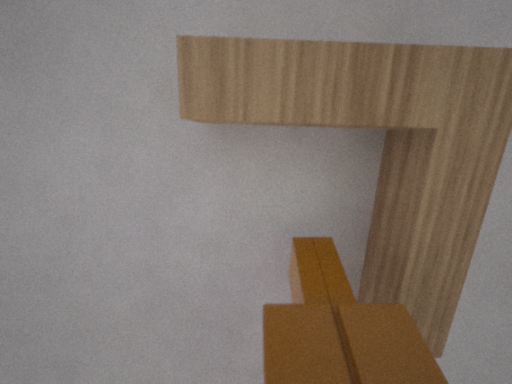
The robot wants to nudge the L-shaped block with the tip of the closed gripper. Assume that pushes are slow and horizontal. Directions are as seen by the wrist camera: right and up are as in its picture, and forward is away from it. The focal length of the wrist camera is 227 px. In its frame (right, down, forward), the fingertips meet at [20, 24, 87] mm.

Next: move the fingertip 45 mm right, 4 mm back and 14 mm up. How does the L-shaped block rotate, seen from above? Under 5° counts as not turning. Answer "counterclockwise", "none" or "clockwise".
counterclockwise

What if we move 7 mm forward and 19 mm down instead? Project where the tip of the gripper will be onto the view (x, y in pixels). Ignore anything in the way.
[304, 297]
